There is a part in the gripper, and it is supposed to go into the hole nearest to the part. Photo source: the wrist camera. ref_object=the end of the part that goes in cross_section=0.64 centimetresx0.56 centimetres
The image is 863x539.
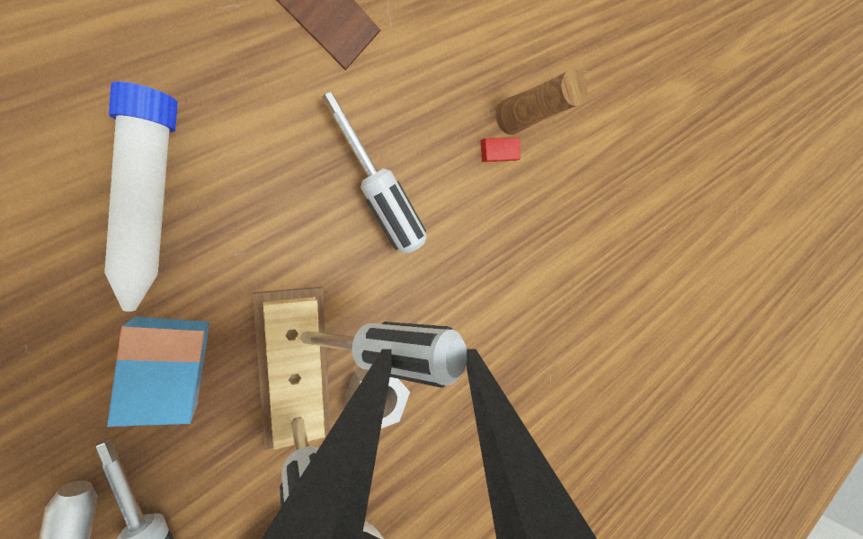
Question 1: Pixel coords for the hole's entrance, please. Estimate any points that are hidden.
(292, 335)

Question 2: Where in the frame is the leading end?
(305, 337)

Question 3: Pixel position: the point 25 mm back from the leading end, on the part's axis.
(335, 341)

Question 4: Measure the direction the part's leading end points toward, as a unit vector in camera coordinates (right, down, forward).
[-0.78, 0.04, 0.63]

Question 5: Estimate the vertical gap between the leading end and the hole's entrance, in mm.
6.0

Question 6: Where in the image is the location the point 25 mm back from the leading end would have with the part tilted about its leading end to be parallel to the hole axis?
(311, 352)

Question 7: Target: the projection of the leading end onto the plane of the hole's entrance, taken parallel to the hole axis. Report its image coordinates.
(304, 334)

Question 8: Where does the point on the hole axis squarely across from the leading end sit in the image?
(292, 338)

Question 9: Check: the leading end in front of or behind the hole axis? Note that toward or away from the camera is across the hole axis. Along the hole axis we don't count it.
behind

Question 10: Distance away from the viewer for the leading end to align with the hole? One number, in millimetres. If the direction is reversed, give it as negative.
-1.7
